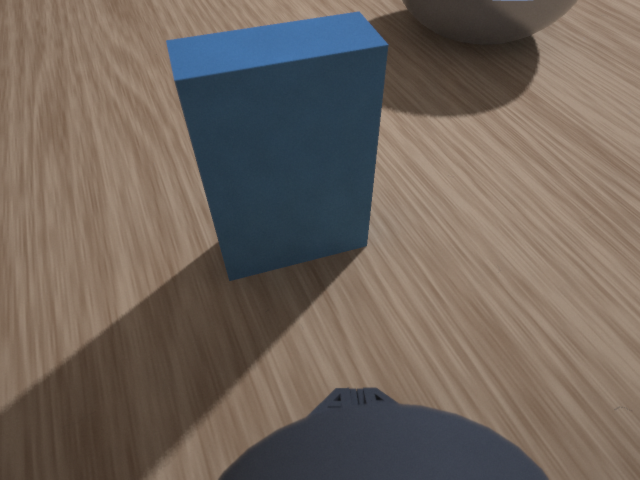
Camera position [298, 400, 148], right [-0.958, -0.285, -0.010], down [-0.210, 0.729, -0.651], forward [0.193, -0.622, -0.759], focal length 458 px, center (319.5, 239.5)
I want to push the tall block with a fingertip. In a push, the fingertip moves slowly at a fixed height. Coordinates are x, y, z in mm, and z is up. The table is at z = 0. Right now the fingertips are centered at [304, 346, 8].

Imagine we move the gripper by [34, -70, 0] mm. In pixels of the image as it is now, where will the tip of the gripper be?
[315, 222]

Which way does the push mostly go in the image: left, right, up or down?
up

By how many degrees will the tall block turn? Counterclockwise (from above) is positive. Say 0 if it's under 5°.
29
